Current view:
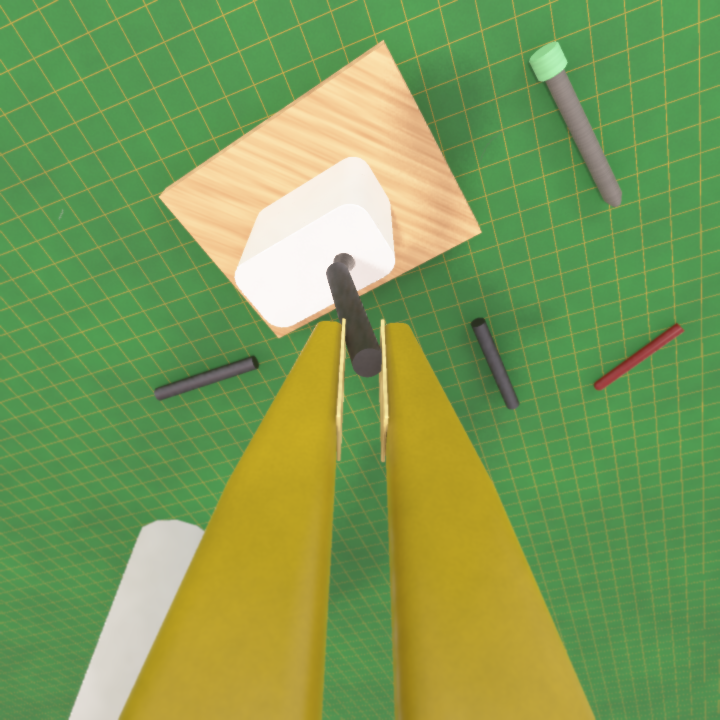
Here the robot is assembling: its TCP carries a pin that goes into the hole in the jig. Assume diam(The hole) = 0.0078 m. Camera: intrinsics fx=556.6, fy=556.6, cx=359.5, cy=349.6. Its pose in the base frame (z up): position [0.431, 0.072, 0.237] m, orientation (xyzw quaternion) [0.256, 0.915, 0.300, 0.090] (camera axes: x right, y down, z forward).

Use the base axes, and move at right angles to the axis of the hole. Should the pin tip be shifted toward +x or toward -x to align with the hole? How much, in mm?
+x, 1.4 mm
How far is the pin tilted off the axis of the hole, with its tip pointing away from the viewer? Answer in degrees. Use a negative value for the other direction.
9.7
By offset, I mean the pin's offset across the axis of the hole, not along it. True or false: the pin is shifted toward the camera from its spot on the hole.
True
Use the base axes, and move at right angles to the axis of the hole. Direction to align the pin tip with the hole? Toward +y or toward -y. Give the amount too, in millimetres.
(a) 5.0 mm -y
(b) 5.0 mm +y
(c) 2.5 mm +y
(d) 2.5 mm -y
b
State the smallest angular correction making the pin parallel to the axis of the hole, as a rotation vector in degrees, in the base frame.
[-3, 13, 0]
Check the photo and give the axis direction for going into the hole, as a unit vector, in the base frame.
[0.00, 0.00, -1.00]
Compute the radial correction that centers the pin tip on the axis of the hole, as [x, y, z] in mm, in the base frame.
[1.4, 5.0, 0.0]
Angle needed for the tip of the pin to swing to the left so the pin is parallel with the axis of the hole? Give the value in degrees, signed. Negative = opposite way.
-8.5
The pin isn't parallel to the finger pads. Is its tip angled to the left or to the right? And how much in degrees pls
left, 9.0°
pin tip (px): (337, 273)
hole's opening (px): (343, 263)
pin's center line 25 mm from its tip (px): (347, 302)
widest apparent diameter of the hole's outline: 22 px
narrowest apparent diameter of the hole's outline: 19 px
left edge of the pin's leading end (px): (326, 272)
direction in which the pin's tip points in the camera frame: [-0.15, -0.46, 0.88]
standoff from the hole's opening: 16.7 mm
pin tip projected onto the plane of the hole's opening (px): (339, 250)
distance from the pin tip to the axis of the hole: 5.2 mm
